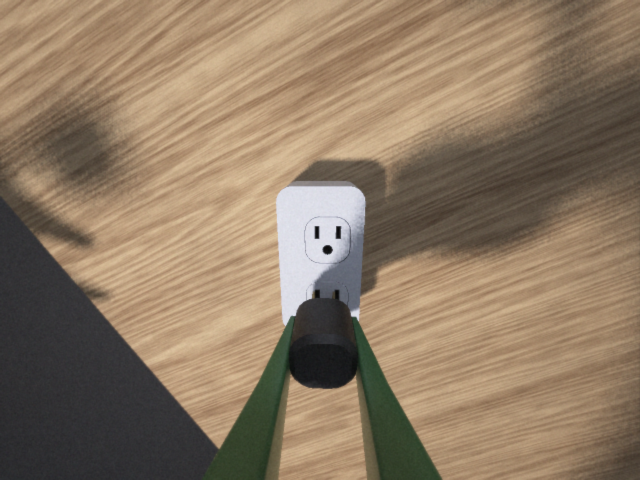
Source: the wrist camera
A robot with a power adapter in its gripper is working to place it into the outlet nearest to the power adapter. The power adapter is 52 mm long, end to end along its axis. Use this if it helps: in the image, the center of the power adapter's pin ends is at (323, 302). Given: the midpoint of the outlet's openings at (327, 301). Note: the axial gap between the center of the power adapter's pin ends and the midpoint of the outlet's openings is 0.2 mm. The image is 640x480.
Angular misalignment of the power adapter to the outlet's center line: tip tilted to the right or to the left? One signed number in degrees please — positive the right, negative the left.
0
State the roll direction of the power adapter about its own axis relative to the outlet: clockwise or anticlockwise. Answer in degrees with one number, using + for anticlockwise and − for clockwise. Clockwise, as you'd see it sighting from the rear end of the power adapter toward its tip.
0
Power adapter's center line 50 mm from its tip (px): (323, 362)
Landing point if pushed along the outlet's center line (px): (323, 302)
